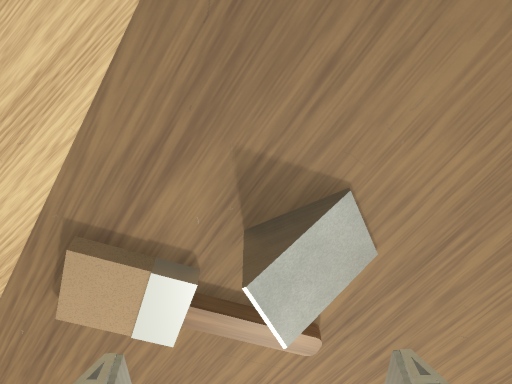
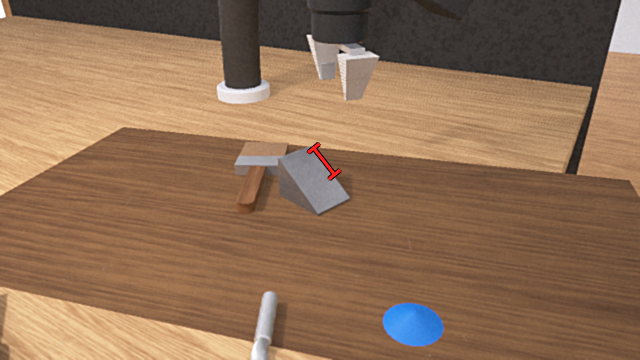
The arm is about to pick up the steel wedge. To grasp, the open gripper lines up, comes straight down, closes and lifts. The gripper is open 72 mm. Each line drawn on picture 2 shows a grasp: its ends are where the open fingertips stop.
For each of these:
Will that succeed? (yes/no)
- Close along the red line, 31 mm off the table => no
